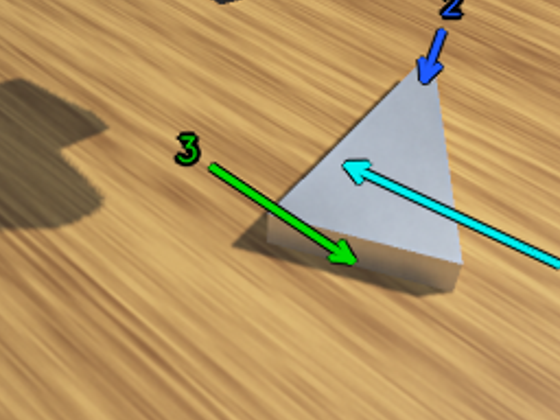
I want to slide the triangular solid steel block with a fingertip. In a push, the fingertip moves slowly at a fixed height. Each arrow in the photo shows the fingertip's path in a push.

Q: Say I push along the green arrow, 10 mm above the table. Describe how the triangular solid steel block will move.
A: It slides, and turns counterclockwise by about 40° (seen from above).
